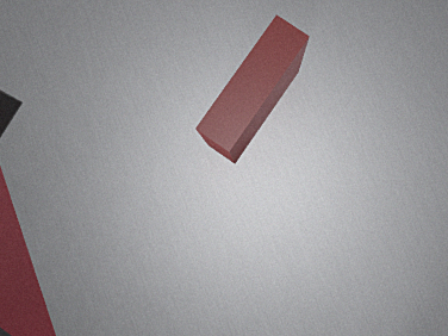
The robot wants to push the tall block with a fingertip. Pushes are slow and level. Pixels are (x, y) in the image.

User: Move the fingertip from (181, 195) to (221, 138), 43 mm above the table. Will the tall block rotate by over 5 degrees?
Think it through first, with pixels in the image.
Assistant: In the image, it goes mostly up.
The center of mass is at (253, 96).
The push's line passes through the center of mass.
Pushing up, through the center of mass, slides it with almost no turn.
Answer: No
